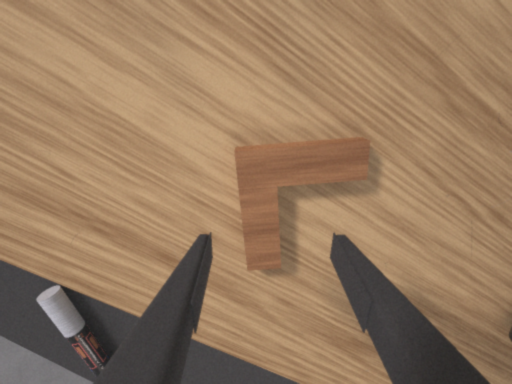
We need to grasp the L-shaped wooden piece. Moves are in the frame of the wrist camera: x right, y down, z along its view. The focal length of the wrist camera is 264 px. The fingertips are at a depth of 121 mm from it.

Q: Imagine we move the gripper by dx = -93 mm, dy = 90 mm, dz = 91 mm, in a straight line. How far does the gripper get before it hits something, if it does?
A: All the way

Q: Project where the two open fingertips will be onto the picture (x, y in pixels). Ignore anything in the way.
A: (115, 333) and (184, 333)

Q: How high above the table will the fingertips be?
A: 17 mm

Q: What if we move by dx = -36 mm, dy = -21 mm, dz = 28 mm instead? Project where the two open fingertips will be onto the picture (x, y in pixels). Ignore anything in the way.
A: (157, 197) and (254, 198)

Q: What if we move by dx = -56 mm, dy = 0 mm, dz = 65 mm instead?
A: (147, 226) and (226, 226)

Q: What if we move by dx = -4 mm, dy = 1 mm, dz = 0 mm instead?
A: (202, 246) and (321, 246)

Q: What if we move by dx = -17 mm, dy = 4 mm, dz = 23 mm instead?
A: (187, 243) and (288, 244)
